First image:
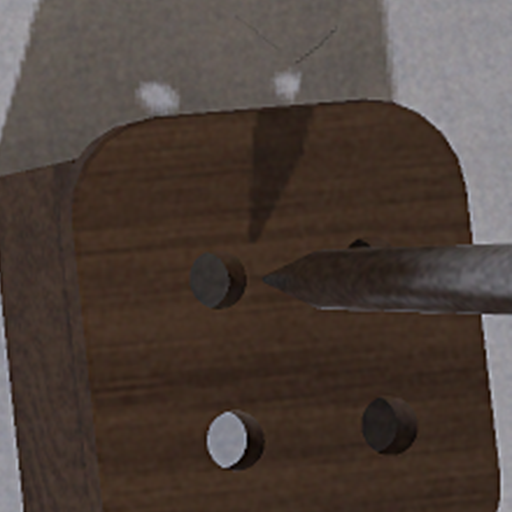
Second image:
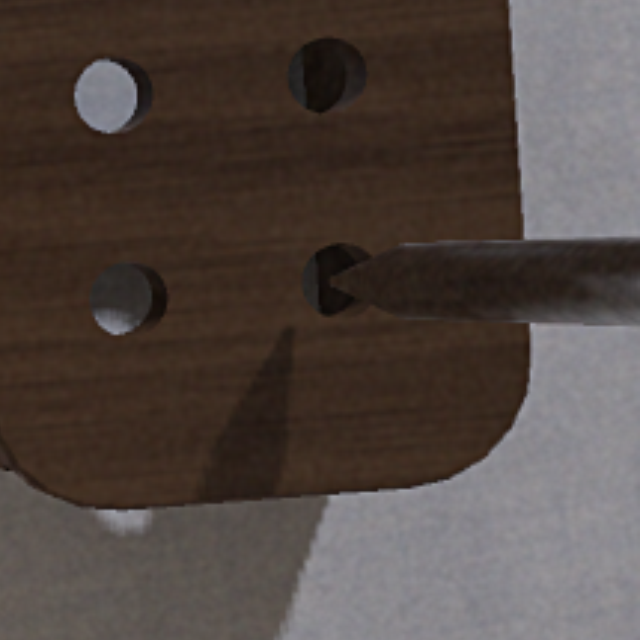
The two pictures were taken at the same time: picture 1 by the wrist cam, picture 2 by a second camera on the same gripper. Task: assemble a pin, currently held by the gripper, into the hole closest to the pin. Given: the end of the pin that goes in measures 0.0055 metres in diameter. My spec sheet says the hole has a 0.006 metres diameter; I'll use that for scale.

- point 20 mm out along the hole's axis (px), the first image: (376, 270)
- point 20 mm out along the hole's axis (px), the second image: (522, 292)
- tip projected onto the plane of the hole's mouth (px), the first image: (241, 280)
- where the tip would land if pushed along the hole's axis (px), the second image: (308, 279)
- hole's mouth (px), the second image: (341, 281)
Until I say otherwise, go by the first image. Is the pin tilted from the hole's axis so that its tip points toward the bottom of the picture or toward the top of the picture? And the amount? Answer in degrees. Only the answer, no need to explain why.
up, 2°
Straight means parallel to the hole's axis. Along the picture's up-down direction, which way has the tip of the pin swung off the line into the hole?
Upward
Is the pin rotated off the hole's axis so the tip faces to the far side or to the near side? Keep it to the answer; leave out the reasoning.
far side
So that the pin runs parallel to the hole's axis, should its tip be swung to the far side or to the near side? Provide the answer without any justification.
near side
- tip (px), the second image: (334, 281)
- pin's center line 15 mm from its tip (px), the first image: (380, 279)
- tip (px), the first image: (266, 279)
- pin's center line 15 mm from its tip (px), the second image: (481, 281)
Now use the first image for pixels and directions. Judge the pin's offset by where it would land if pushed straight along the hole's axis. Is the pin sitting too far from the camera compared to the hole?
Yes
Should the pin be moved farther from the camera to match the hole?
No
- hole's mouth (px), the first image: (218, 279)
